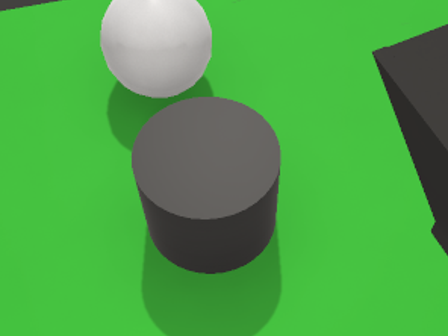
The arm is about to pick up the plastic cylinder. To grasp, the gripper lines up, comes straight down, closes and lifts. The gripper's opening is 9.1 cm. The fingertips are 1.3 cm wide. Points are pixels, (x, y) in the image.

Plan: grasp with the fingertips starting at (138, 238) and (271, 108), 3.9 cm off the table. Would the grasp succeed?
Yes.
